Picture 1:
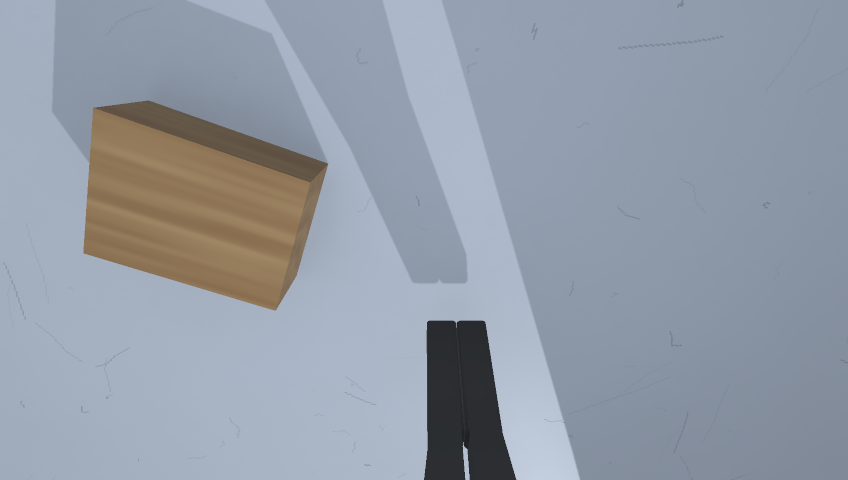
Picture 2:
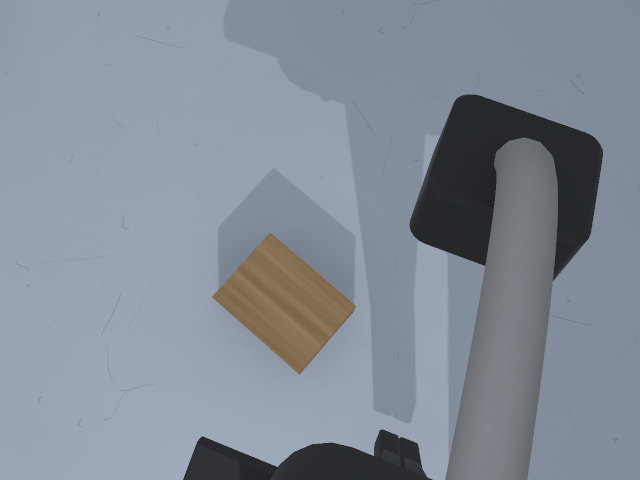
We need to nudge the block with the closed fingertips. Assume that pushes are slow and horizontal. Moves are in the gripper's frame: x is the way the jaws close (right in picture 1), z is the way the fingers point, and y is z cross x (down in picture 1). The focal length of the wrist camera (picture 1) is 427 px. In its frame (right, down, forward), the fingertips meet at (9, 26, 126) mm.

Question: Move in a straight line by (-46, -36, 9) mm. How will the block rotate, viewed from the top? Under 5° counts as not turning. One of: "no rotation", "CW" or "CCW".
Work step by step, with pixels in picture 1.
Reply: The push goes from (455, 329) to (282, 208).
In picture 1, it goes mostly left.
The center of mass is at (212, 206).
The push's line passes above the center of mass.
Pushing left, above the center of mass, turns it counterclockwise.
Answer: CCW

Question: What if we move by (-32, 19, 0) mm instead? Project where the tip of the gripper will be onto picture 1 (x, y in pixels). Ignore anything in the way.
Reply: (353, 368)

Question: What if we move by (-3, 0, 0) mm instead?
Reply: (444, 329)

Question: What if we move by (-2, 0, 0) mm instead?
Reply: (447, 329)

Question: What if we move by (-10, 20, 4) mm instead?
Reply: (421, 363)
